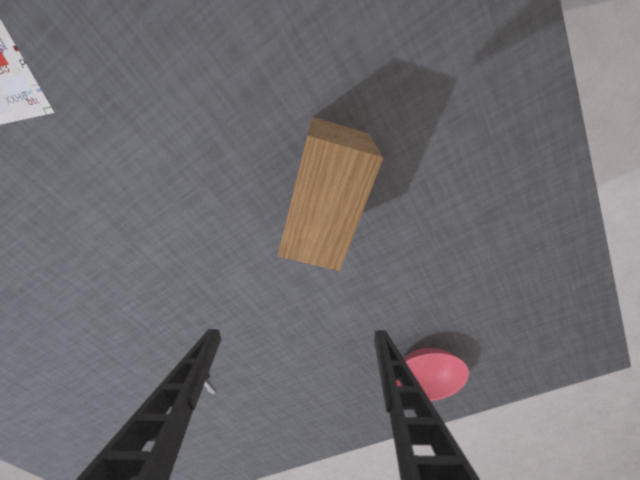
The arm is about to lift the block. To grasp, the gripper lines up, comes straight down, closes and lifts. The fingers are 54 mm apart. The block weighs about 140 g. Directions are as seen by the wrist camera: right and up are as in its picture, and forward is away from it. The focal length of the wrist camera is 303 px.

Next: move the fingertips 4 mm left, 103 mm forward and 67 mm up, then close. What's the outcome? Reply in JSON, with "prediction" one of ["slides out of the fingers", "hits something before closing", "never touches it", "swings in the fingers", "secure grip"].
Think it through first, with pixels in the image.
Open fingertips: (262, 190) and (341, 190)
Their height above the table: 37 mm
Way in: a finger hits the block at (345, 206).
Answer: {"prediction": "hits something before closing"}

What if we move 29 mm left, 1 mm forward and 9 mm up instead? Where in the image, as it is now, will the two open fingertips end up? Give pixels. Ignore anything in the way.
(140, 307) and (291, 308)

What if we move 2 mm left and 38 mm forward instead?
(241, 310) and (355, 310)
